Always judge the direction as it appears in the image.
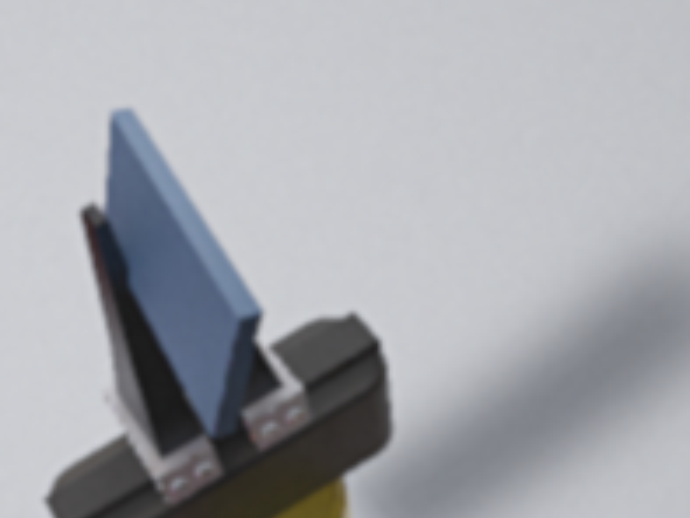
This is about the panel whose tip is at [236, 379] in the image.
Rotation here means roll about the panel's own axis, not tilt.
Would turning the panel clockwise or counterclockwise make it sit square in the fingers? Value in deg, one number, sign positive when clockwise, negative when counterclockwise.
-19.9
